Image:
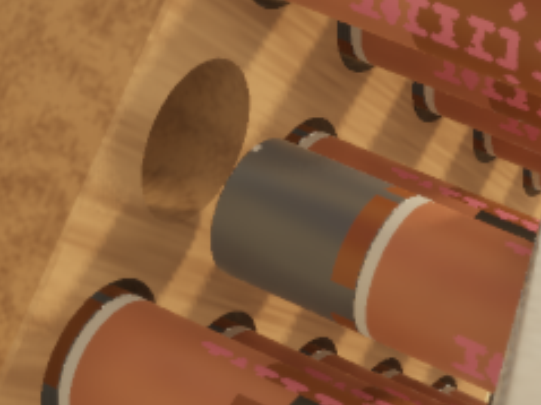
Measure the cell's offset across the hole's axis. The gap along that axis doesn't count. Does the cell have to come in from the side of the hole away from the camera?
Yes

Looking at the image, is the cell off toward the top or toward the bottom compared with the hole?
It's off toward the bottom of the image.

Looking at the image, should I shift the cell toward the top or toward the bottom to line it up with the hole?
Shift it toward the top of the image.
